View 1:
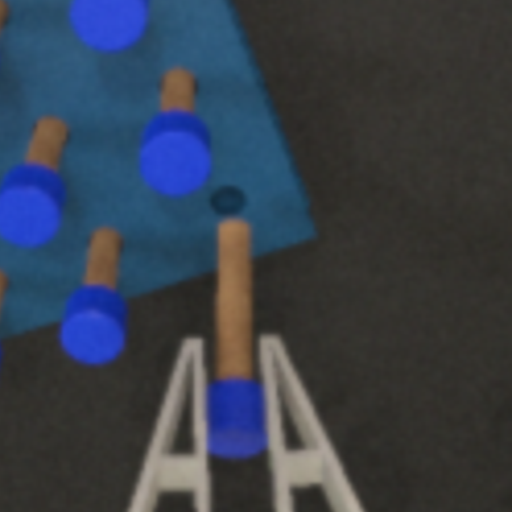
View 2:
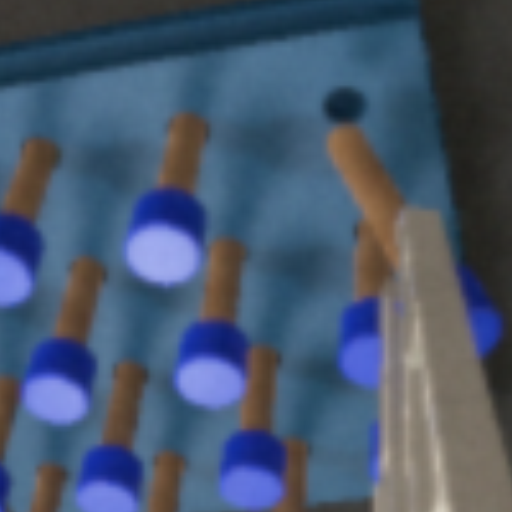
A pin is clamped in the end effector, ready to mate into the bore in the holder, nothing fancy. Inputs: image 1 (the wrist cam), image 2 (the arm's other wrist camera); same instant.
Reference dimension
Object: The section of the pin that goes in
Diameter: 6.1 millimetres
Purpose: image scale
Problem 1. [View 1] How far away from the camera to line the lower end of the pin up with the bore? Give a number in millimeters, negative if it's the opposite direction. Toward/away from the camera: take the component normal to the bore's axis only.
+0.2
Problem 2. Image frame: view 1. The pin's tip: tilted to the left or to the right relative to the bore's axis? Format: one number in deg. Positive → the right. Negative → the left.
+3
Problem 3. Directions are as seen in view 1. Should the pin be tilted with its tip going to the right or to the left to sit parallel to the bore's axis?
left
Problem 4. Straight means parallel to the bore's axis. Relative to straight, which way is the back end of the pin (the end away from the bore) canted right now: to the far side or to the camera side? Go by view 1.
Far side
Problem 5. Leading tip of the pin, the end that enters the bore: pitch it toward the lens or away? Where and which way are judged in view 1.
Away
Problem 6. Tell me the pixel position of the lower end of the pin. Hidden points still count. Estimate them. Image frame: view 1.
[234, 228]
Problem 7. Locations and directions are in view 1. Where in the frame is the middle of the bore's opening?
[228, 202]
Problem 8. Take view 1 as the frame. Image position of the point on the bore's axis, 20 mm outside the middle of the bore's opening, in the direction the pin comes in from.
[231, 255]
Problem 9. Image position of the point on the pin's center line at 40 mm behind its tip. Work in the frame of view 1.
[234, 417]
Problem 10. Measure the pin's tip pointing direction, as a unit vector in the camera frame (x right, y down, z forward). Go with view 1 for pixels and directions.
[0.01, -0.81, 0.59]
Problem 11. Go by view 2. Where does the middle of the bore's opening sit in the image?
[345, 106]
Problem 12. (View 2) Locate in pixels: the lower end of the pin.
[343, 138]
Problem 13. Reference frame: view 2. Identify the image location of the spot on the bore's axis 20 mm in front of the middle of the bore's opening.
[343, 178]
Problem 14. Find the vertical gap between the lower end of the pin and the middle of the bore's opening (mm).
10.8 mm
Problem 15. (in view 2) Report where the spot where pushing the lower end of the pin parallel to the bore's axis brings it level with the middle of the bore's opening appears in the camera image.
[344, 102]
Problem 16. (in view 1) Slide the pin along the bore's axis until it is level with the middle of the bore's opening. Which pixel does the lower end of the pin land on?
[232, 200]
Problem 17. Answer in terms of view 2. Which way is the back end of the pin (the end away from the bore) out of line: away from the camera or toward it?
Away from the camera
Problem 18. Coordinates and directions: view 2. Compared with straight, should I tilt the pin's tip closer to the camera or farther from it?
Farther from the camera.
